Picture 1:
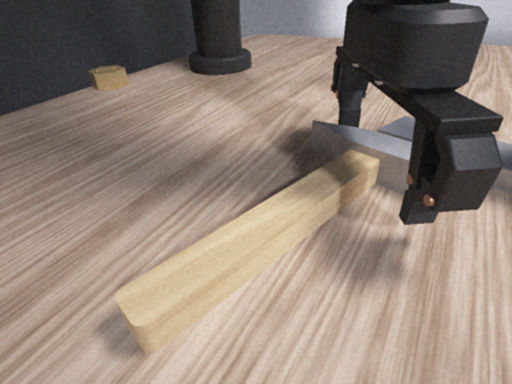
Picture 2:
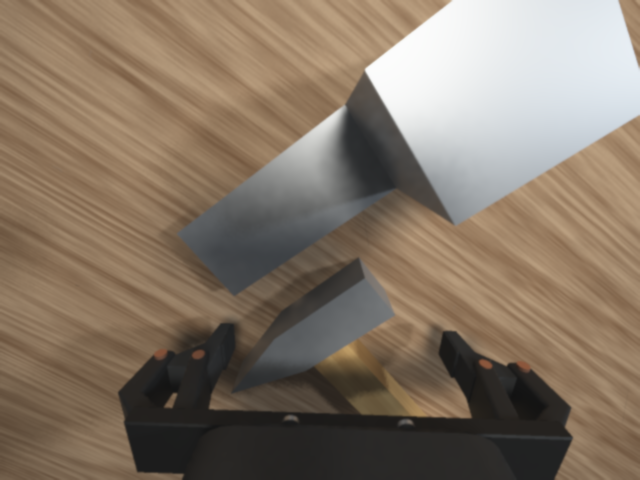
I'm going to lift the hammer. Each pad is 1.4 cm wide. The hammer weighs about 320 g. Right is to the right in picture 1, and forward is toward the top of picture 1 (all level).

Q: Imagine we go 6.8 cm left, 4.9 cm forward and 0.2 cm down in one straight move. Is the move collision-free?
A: No.
